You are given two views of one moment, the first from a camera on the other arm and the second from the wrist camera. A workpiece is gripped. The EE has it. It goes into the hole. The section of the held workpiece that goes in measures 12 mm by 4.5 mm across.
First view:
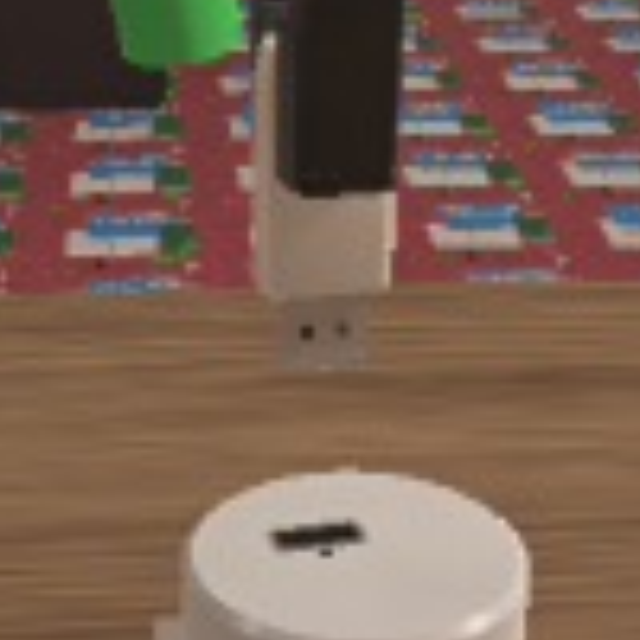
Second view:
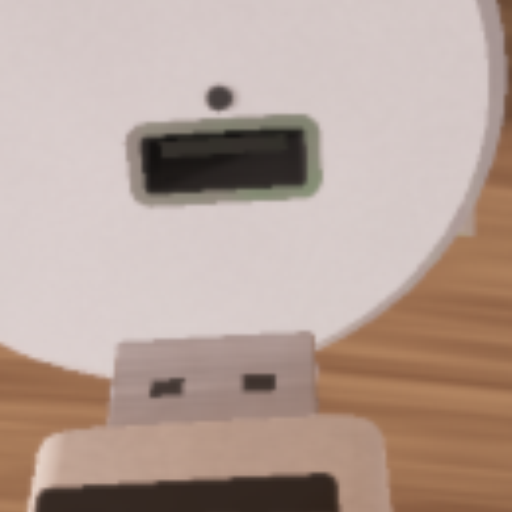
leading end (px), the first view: [320, 361]
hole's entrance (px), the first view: [317, 536]
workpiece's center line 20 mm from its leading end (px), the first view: [322, 232]
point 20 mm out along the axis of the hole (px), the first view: [319, 418]
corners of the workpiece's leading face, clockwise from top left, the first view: [276, 358], [356, 351], [364, 363], [284, 371]
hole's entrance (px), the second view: [224, 160]
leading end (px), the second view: [217, 365]
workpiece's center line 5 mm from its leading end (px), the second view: [216, 410]
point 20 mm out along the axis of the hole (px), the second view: [219, 290]
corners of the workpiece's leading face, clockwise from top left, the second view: [116, 339], [313, 328], [316, 390], [124, 401]
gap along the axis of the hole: 29.3 mm
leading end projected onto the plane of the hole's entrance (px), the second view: [224, 160]
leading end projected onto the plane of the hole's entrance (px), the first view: [317, 536]
